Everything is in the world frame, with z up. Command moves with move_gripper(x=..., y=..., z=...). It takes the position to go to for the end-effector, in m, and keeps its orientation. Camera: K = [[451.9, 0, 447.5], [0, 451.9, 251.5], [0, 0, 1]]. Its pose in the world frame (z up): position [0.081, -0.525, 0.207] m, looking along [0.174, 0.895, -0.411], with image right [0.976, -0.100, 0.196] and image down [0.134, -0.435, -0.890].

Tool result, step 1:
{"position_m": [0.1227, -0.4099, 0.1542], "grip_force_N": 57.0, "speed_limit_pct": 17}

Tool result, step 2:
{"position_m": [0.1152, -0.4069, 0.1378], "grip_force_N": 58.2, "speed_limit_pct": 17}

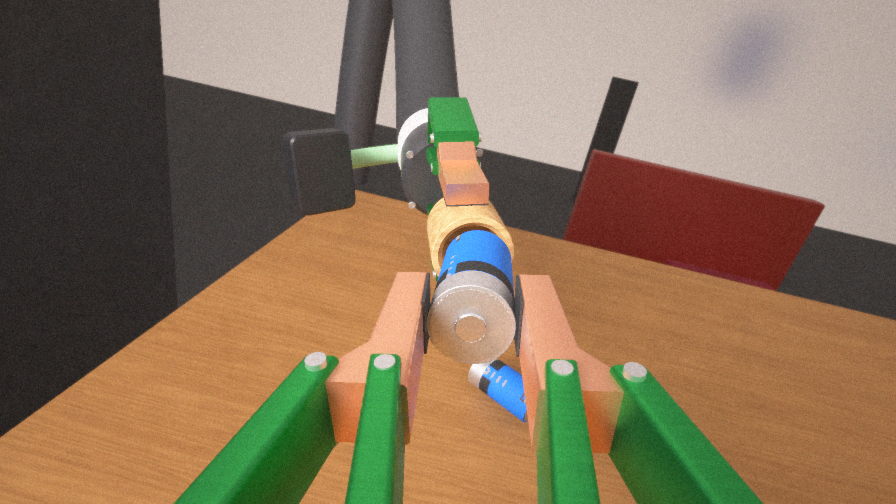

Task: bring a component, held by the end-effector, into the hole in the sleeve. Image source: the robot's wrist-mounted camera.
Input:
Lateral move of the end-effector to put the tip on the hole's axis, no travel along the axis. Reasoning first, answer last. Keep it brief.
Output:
Now at [0.1152, -0.4069, 0.1378]
Move by [0.0018, -0.0001, -0.0051]
x: 0.1152 + 0.0018 = 0.1170
y: -0.4069 - 0.0001 = -0.4070
z: 0.1378 - 0.0051 = 0.1327
So: move_gripper(x=0.1170, y=-0.4070, z=0.1327)
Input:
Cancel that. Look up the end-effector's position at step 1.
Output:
[0.1227, -0.4099, 0.1542]
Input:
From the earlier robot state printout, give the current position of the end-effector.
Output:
[0.1152, -0.4069, 0.1378]
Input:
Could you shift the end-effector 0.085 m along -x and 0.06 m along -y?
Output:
move_gripper(x=0.0302, y=-0.4669, z=0.1378)
